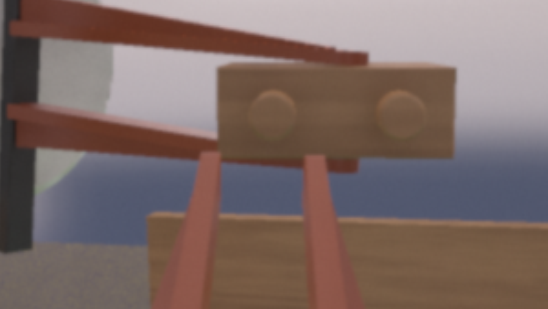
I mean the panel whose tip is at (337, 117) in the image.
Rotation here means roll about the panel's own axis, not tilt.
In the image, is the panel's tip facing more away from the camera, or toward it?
Toward
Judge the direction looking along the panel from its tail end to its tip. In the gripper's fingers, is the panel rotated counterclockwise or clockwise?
Clockwise
